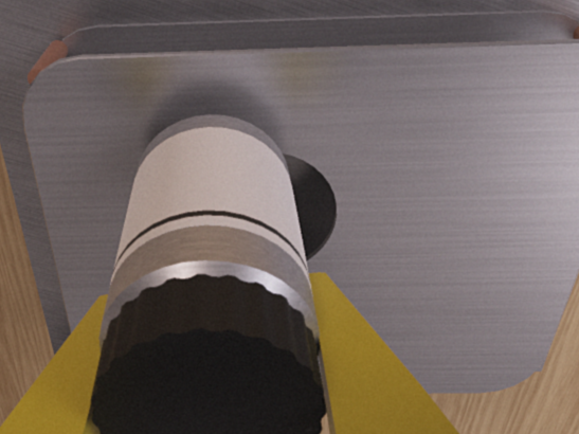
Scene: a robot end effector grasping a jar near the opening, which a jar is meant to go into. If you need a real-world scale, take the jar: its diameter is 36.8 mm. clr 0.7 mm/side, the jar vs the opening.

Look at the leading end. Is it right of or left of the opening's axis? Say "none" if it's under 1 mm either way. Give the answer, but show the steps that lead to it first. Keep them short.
Leading end at x=212, y=182, opening at x=264, y=216
Gap along the axis ≈ 7.9 mm
Pushed straight in, it lands at x=213, y=167
Its miss has a component of 49.5 px left
Scale that way ≈ 3.87 px/mm
Offset = 49.5 / 3.87 = 12.8 mm
=> Left
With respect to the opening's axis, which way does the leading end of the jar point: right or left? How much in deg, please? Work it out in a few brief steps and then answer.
Leading end at x=212, y=182
50 mm back along its center line: x=210, y=320
If it were straight, that would be at x=207, y=322
The difference has a component of 3.1 px right
At about 5.65 px/mm, that's 3.1 / 5.65 = 0.5 mm
Its tail end leans asin(0.5 / 50) = 1° that way, so its leading end points left
=> Left, 1 deg
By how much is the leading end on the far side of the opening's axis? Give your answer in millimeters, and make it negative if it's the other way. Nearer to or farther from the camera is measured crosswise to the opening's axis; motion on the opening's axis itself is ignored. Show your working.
Leading end at x=212, y=182, opening at x=264, y=216
Gap along the axis ≈ 7.9 mm
Pushed straight in, it lands at x=213, y=167
Its miss has a component of 51.3 px towards the camera
Scale that way ≈ 3.34 px/mm
Offset = 51.3 / 3.34 = 15.4 mm
=> -15.4
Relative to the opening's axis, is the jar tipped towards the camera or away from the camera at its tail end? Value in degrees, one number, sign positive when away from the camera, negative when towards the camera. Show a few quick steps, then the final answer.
Leading end at x=212, y=182
50 mm back along its center line: x=210, y=320
If it were straight, that would be at x=207, y=322
The difference has a component of 1.7 px towards the camera
At about 4.24 px/mm, that's 1.7 / 4.24 = 0.4 mm
Its tail end leans asin(0.4 / 50) = 0° that way
=> 0
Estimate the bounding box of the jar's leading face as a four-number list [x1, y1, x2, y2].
[145, 119, 280, 238]
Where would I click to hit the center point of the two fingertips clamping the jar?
x=212, y=292
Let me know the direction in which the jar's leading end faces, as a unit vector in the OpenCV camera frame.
[0.01, -0.57, 0.82]
